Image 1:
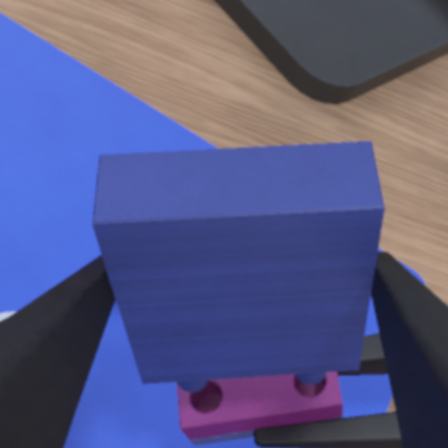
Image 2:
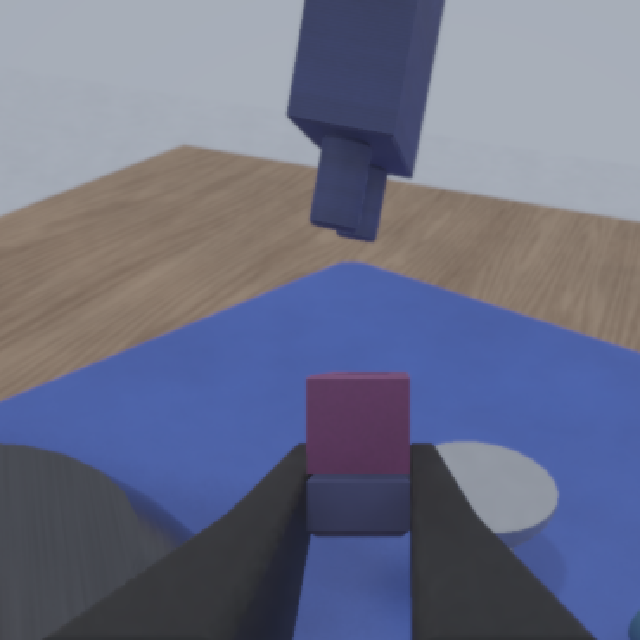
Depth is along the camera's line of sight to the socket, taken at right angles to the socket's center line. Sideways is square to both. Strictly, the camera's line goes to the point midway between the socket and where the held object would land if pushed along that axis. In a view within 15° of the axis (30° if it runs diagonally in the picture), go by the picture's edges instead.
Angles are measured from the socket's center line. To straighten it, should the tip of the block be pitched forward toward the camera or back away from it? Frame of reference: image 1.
The tip should be pitched back away from the camera.
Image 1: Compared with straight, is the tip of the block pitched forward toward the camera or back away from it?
The tip is pitched forward toward the camera.
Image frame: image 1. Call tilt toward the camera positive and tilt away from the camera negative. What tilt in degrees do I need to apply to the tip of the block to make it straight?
-9°
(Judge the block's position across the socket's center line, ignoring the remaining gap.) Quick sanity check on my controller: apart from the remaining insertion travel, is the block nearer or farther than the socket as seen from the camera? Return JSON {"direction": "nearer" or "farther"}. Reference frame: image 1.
{"direction": "nearer"}
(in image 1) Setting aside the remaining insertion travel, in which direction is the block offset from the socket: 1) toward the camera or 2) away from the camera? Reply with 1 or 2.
1
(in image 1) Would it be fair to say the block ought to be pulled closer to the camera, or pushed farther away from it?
pushed
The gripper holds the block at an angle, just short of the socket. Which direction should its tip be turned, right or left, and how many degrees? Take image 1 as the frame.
Right, 7 degrees
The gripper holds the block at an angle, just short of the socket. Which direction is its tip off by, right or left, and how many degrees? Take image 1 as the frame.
Left, 7 degrees
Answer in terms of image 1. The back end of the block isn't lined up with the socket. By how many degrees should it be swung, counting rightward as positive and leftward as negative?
-7°
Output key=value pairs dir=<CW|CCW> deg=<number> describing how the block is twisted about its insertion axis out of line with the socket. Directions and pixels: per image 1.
dir=CW deg=3
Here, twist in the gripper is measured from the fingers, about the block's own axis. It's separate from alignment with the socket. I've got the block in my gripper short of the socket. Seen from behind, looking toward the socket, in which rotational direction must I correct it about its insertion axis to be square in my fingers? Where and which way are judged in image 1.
Clockwise
